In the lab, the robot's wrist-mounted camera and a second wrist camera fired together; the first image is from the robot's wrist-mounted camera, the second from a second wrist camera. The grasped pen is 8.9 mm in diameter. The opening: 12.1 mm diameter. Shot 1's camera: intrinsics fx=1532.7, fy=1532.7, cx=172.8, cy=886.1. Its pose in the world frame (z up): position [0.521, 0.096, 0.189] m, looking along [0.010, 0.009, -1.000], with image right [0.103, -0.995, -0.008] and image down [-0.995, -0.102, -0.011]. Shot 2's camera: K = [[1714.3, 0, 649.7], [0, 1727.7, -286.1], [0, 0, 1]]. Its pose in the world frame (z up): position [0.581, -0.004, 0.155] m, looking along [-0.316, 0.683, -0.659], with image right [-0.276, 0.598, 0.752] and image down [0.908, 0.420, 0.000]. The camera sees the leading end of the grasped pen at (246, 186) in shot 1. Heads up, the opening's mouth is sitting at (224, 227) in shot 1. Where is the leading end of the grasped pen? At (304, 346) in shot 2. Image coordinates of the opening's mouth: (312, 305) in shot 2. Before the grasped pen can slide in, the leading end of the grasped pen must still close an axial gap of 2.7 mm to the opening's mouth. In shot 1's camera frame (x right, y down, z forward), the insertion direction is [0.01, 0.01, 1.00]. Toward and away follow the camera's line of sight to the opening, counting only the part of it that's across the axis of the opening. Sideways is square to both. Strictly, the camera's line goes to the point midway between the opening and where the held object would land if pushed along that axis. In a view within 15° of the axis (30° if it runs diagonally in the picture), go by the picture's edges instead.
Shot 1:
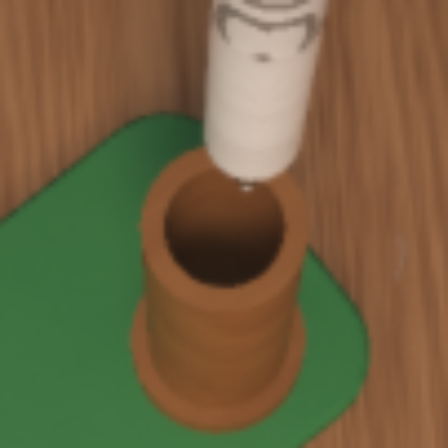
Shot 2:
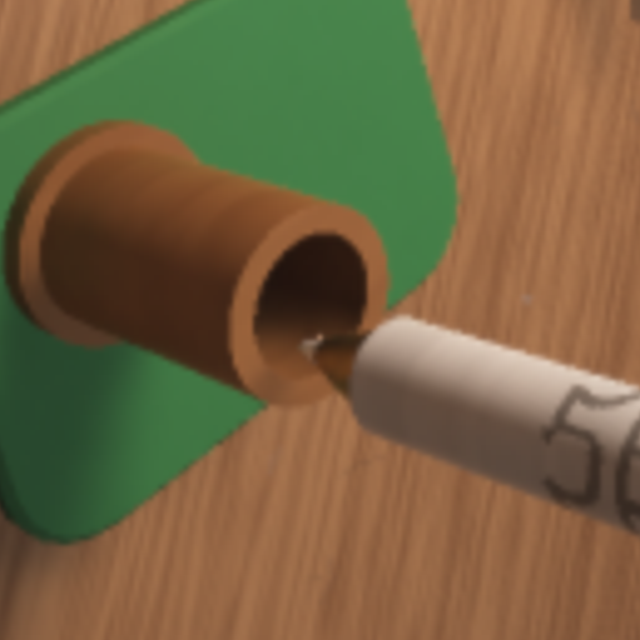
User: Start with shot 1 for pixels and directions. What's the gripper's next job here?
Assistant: Shift the grasped pen 0.0018 m to the left and 0.0030 m toward the viewer. Then guide it straight in.
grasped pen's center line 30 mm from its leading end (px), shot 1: (267, 17)
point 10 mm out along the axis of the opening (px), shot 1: (227, 180)
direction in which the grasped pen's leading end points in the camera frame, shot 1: [-0.01, -0.02, 1.00]
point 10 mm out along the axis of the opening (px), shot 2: (389, 333)
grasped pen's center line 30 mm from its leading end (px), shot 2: (564, 435)
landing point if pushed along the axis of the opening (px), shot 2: (285, 338)
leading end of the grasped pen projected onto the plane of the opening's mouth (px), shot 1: (245, 198)
